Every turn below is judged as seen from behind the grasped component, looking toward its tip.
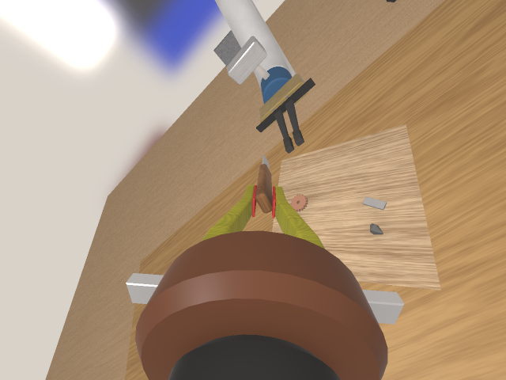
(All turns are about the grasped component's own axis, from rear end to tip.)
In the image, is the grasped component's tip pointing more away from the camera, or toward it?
away
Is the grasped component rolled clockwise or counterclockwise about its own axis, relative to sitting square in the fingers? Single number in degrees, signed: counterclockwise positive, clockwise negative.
29.5
